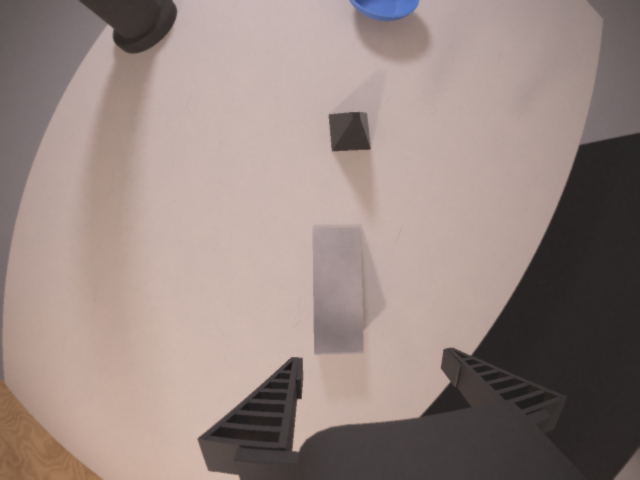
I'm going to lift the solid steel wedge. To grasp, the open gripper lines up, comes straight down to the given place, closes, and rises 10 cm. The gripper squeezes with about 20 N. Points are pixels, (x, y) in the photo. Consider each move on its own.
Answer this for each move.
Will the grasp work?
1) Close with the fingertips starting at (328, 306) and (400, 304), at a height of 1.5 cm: No
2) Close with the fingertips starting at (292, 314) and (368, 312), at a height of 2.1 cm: Yes
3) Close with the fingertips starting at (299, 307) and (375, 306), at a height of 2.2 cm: Yes
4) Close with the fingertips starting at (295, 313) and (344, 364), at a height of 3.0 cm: No
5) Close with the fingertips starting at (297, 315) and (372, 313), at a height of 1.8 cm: Yes
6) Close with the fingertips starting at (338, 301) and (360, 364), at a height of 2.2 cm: No
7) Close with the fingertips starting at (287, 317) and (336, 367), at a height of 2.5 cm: No
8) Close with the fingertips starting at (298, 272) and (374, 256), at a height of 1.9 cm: No
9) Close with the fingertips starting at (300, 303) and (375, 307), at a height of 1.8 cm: Yes
